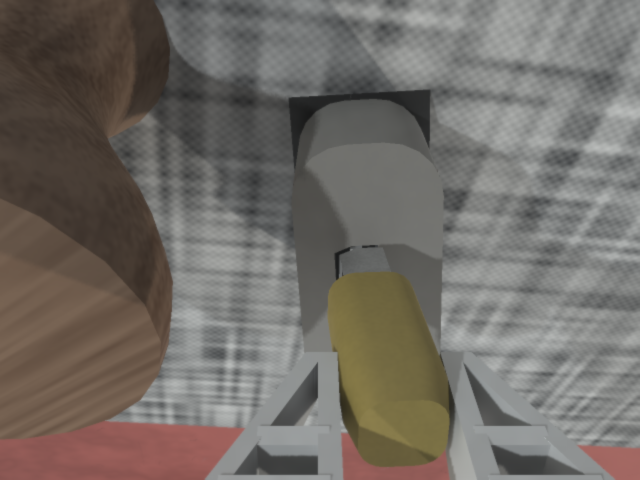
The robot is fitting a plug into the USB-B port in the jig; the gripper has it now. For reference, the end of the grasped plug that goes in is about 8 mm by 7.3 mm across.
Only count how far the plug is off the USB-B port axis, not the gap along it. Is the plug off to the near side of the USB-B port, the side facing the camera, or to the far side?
near
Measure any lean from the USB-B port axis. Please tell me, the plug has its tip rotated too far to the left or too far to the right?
Too far to the left.
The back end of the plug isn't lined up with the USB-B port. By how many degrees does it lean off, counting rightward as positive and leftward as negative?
+5°
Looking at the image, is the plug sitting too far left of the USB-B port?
No
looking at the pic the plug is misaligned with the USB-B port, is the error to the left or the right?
to the right
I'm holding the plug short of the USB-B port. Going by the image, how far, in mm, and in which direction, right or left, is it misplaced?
0.6 mm, right
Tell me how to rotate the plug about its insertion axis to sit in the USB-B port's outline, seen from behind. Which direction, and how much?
Counterclockwise, 4 degrees
